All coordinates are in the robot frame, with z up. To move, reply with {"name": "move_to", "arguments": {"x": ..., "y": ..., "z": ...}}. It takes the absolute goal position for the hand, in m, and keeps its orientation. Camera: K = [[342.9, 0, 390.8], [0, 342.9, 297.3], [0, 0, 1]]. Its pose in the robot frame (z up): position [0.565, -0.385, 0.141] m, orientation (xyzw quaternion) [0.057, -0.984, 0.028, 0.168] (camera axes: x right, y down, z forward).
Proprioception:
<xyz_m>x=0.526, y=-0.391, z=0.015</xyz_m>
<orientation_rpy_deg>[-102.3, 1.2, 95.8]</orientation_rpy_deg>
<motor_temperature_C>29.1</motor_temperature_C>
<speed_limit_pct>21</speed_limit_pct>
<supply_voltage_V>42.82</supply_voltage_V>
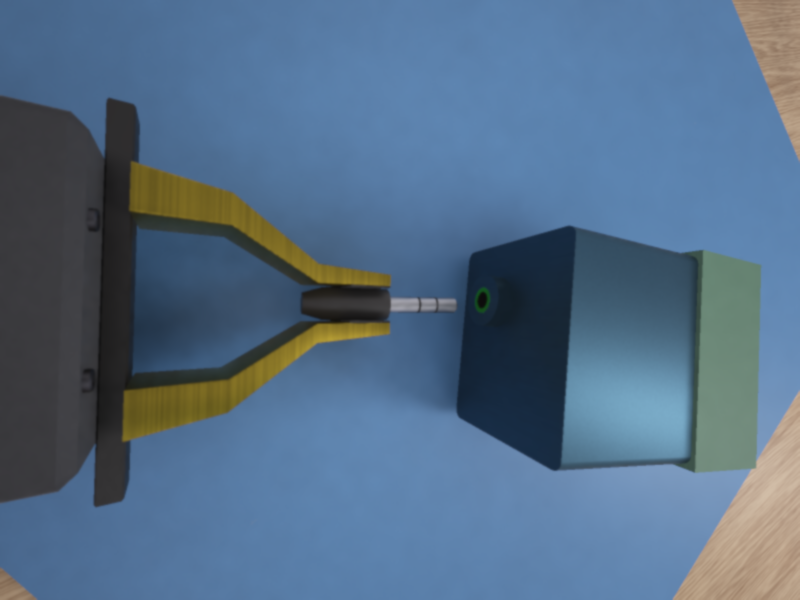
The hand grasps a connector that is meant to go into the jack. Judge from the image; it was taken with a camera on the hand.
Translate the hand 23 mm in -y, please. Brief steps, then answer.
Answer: Now at x=0.526, y=-0.391, z=0.015
Move by x=0.000, y=-0.023, z=0.000
x: 0.526 + 0.000 = 0.526
y: -0.391 - 0.023 = -0.414
z: 0.015 + 0.000 = 0.015
Final answer: {"name": "move_to", "arguments": {"x": 0.526, "y": -0.414, "z": 0.015}}

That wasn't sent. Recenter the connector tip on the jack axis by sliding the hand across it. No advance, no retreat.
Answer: {"name": "move_to", "arguments": {"x": 0.526, "y": -0.394, "z": 0.024}}

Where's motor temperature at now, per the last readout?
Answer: 29.1 C
